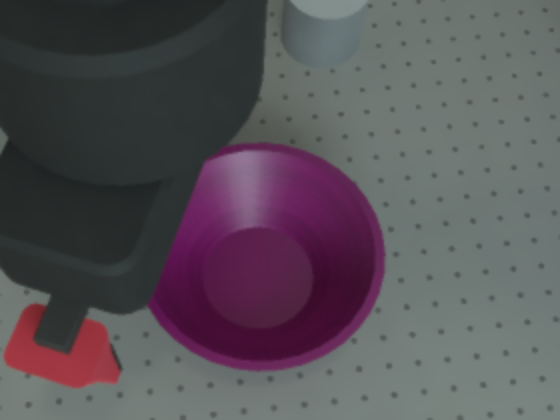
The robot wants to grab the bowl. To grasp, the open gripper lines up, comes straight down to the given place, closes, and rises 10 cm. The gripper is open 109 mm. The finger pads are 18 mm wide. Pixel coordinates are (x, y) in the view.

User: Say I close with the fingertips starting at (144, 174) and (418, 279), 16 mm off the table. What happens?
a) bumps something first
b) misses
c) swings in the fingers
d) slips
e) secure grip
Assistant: e
